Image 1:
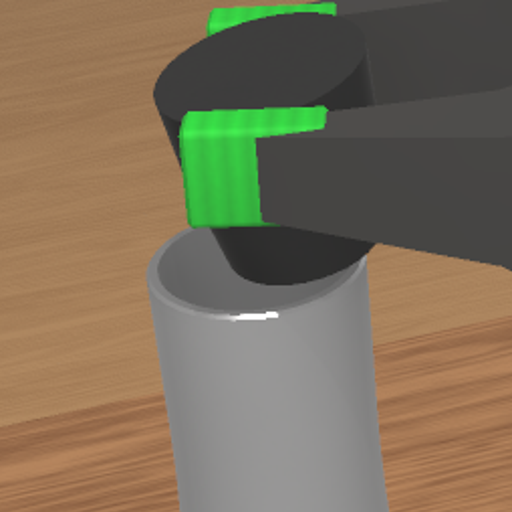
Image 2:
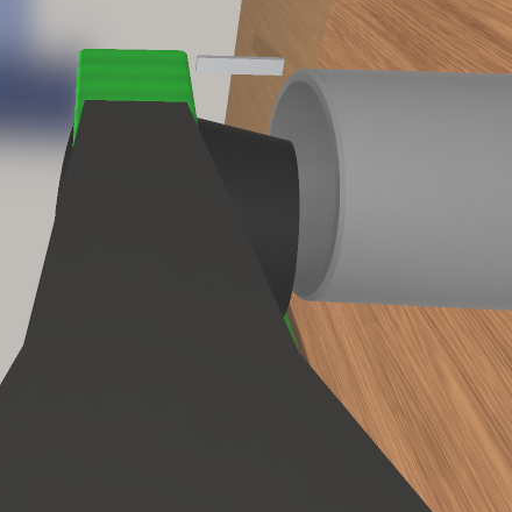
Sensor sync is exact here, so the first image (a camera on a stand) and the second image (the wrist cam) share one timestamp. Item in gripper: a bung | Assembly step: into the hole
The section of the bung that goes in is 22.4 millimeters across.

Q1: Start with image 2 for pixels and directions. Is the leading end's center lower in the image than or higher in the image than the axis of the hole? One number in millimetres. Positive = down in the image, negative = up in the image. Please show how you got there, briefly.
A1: Leading end at (282, 226), hole at (294, 181)
Gap along the axis ≈ 2.5 mm
Pushed straight in, it lands at (306, 227)
Its miss has a component of 46.2 px down in the image
Scale that way ≈ 9.14 px/mm
Offset = 46.2 / 9.14 = 5.1 mm
So: +5.1

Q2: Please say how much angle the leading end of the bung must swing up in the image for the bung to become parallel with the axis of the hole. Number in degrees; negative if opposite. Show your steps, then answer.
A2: Leading end at (282, 226)
10 mm back along its center line: (188, 215)
If it were straight, that would be at (188, 223)
The difference has a component of 6.8 px up in the image
At about 9.3 px/mm, that's 6.8 / 9.3 = 0.7 mm
Its back end leans asin(0.7 / 10) = 4° that way, so its leading end points down in the image
So: +4

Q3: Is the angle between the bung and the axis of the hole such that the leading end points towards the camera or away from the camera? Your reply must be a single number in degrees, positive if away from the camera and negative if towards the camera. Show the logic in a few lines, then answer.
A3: Leading end at (282, 226)
10 mm back along its center line: (188, 215)
If it were straight, that would be at (188, 223)
The difference has a component of 1.9 px away from the camera
At about 1.29 px/mm, that's 1.9 / 1.29 = 1.5 mm
Its back end leans asin(1.5 / 10) = 9° that way, so its leading end points towards the camera
So: -9

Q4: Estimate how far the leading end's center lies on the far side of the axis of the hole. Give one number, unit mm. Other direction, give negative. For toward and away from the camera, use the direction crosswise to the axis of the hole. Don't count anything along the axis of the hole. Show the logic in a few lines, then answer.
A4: Image 2: leading end at (282, 226), hole at (294, 181)
Image 1: leading end at (305, 237), hole at (255, 259)
Let g be the gap along the axis, d the offset away from image 2's camera, and s the offset downward in image 2
s ≈ 5.1 mm
In image 2 it looks 1.3 mm out along the axis: 0.95 g + 0.31 d - 0.01 s = 1.3
In image 1 it looks 6.0 mm across the axis (right is positive): -0.67 d + 0.74 s = 6.0
Solving: g = 2.5 mm, d = -3.3 mm
So: -3.3
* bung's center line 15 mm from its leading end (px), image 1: (274, 124)
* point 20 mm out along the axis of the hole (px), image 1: (237, 100)
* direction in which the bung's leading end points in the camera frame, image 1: [0.26, 0.74, 0.62]
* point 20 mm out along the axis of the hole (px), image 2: (120, 174)
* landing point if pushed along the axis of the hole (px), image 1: (306, 256)

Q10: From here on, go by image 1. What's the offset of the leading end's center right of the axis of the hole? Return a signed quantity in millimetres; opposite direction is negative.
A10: +6.0

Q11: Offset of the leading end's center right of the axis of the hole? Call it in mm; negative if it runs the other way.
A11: +6.0
